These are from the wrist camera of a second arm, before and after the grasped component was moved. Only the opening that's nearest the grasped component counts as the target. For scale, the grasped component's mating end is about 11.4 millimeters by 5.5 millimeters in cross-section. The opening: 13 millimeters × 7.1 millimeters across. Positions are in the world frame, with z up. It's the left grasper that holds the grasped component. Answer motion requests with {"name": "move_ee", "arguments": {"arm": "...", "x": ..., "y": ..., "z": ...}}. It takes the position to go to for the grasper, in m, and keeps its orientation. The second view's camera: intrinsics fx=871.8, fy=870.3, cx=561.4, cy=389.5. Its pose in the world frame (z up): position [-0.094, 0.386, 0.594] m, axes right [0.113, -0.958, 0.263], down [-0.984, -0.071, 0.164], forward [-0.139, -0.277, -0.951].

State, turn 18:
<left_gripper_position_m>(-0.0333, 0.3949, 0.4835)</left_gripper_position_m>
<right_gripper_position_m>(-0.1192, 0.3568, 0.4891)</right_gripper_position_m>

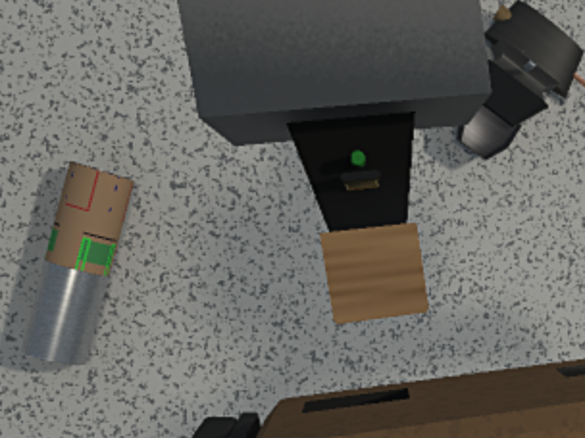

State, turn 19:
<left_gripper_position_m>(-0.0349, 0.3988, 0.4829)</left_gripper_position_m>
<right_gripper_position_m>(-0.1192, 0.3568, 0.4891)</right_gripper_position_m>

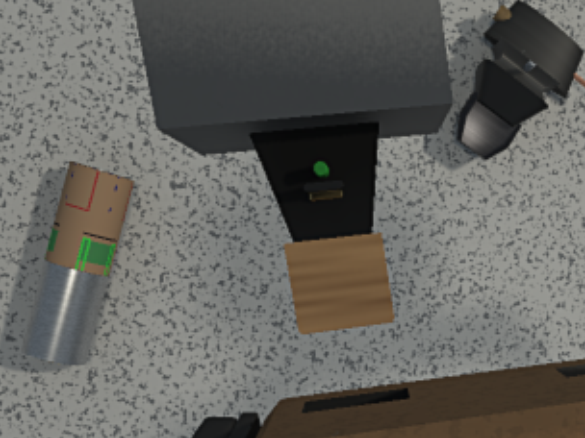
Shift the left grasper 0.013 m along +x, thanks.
{"name": "move_ee", "arguments": {"arm": "left", "x": -0.0219, "y": 0.3988, "z": 0.4829}}
